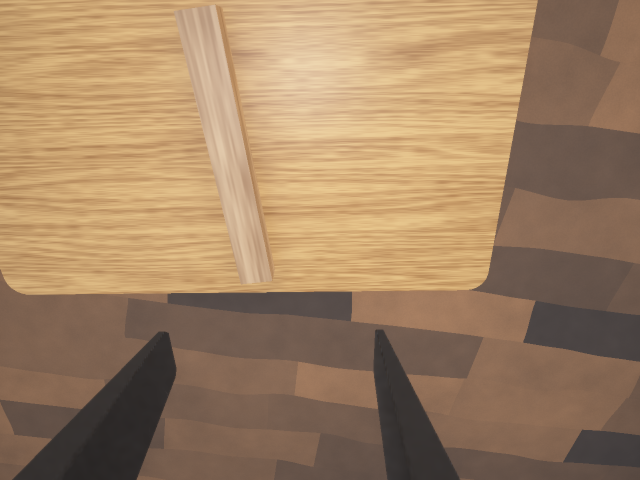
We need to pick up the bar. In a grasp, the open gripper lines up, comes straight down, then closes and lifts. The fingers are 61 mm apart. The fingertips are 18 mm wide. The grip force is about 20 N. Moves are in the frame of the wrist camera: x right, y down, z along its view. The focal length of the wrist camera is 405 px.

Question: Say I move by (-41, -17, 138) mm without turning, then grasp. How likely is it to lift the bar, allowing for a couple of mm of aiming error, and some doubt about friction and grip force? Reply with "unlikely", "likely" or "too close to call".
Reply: likely
